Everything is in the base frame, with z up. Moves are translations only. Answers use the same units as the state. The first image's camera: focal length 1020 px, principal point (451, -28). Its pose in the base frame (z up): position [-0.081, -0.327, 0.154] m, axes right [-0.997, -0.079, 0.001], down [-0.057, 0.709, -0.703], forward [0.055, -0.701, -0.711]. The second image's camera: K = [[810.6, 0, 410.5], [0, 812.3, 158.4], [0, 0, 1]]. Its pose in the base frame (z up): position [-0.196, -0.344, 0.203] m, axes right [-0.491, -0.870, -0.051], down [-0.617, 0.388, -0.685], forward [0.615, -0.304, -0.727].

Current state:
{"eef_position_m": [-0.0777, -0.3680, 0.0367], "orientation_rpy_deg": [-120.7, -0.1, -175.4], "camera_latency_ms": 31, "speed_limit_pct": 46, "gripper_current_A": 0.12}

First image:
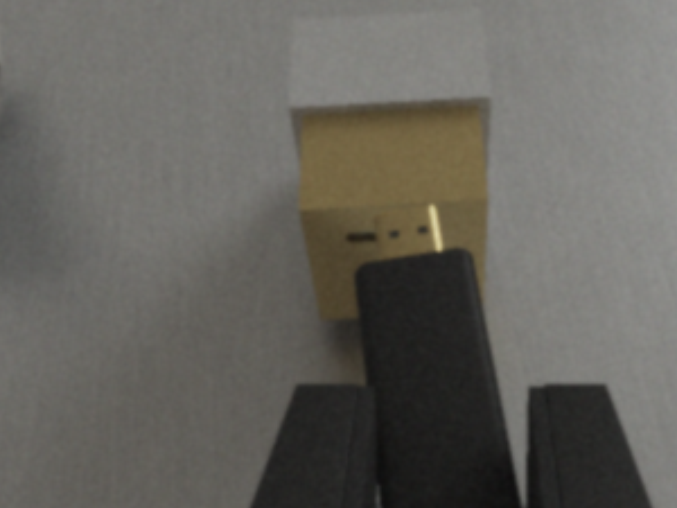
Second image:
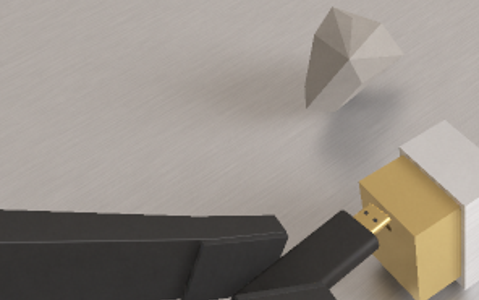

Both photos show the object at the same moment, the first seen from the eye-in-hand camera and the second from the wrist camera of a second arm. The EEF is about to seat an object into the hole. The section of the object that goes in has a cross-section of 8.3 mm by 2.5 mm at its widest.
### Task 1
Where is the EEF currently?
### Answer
[-0.0777, -0.3680, 0.0367]
